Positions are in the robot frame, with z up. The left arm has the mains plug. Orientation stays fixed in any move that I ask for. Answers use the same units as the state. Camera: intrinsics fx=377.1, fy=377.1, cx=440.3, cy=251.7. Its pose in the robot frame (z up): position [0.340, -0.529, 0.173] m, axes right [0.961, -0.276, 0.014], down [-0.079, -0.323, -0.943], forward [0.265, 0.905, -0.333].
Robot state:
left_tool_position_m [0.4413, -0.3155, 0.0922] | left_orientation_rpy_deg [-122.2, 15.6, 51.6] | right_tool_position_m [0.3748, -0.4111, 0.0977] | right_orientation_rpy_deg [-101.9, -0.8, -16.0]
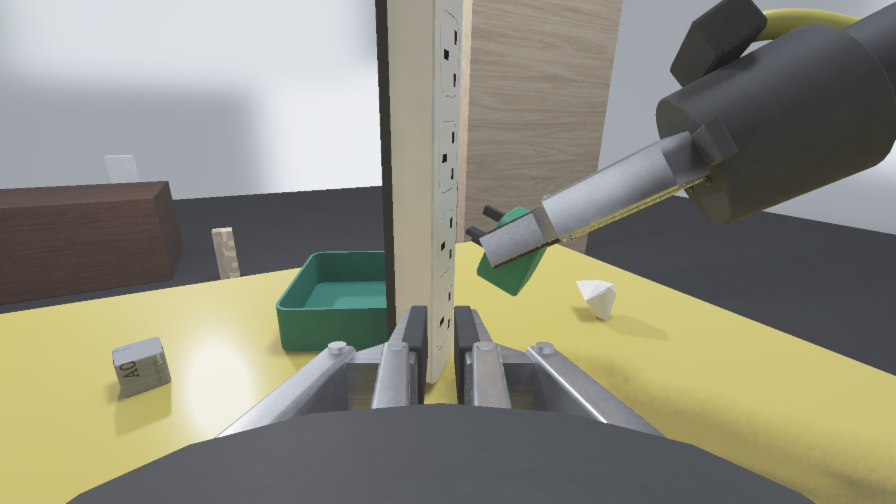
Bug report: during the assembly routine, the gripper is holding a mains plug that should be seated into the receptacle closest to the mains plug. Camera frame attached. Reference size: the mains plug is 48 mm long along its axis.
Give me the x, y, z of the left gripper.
[0.4413, -0.3155, 0.0922]

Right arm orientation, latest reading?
[-101.9, -0.8, -16.0]

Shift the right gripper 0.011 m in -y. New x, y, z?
[0.3748, -0.4221, 0.0977]
